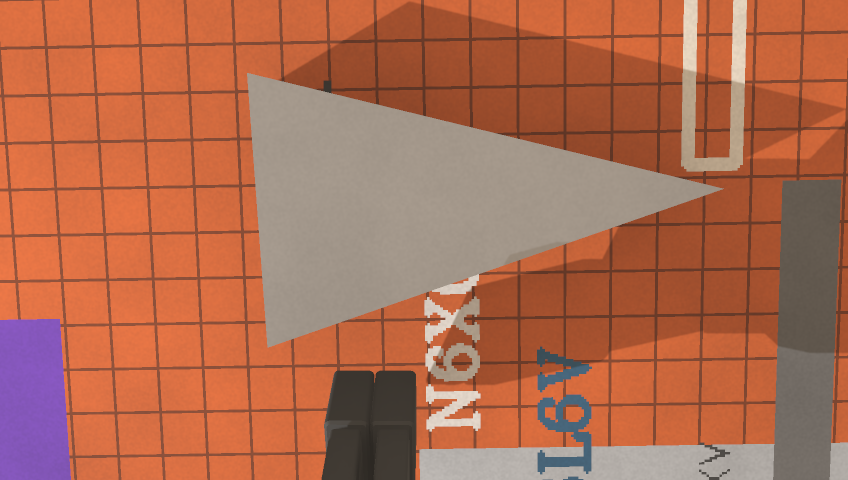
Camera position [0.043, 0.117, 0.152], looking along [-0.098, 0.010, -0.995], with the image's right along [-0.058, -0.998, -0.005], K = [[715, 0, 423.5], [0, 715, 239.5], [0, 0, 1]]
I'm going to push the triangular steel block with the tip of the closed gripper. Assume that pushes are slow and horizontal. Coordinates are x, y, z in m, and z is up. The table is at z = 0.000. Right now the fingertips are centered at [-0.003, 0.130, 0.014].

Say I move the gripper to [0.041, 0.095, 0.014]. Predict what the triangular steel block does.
It slides, and turns counterclockwise by about 20° (seen from above).

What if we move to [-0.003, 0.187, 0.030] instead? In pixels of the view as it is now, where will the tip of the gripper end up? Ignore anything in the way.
[50, 452]
